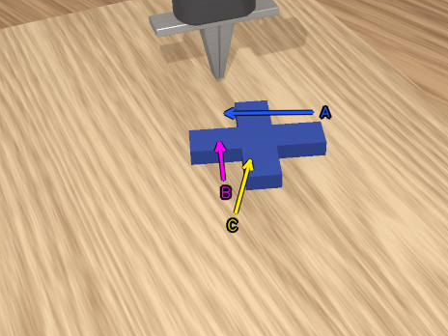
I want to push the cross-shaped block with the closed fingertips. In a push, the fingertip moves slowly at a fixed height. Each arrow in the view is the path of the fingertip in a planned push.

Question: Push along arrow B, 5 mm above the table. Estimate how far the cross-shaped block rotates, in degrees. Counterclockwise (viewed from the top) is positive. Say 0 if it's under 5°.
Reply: -24
